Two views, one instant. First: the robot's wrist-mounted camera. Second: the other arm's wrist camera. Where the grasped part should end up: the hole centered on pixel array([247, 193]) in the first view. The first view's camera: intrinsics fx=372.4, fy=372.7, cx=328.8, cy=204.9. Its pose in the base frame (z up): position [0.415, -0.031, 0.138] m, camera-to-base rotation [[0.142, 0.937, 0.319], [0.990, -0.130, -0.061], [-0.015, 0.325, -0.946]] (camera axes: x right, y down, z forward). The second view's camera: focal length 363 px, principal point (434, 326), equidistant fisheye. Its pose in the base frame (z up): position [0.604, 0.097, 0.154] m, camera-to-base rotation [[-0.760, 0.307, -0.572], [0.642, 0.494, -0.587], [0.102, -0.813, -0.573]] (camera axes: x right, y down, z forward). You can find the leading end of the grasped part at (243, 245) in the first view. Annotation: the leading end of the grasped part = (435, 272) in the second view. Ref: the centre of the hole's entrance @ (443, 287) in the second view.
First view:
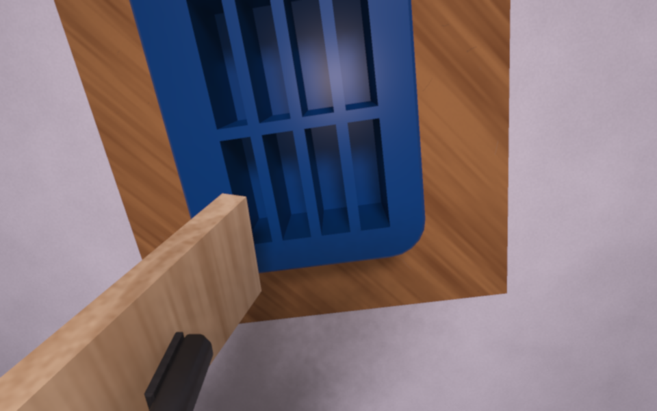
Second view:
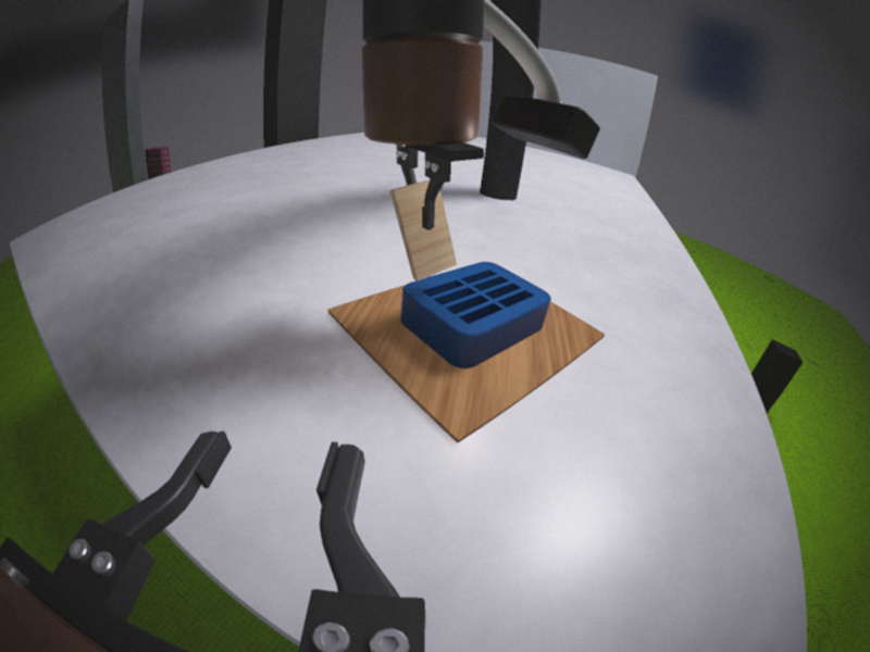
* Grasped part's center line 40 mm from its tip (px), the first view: (135, 367)
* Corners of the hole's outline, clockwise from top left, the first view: (219, 141), (250, 136), (272, 241), (244, 245)
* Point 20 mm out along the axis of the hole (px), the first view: (229, 217)
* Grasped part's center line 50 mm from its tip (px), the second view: (417, 199)
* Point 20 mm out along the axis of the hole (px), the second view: (447, 262)
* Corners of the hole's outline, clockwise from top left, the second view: (421, 291), (456, 279), (465, 285), (429, 296)
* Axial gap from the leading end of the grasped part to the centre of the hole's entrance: 15.2 mm
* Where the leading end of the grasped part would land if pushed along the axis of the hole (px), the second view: (433, 291)
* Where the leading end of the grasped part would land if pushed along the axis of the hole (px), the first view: (254, 224)

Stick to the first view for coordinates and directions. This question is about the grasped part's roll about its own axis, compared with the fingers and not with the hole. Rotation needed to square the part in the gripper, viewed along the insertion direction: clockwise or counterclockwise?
Clockwise

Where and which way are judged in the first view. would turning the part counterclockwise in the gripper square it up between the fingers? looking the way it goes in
no

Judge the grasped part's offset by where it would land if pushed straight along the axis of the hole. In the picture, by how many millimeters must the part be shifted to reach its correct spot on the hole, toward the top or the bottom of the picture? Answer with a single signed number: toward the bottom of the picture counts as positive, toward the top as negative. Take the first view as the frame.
-10.0 mm

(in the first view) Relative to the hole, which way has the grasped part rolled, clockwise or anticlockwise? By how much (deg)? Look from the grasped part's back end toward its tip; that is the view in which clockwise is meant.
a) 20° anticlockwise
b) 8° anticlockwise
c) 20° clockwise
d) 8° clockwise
d

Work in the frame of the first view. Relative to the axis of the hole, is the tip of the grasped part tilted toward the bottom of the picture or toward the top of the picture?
Up

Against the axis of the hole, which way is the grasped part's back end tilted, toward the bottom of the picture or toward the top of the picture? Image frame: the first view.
Down

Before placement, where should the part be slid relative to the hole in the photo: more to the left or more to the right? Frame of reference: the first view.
It should be slid more to the left.

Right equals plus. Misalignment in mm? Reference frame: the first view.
1.7 mm

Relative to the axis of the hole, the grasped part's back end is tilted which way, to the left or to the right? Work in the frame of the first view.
Left
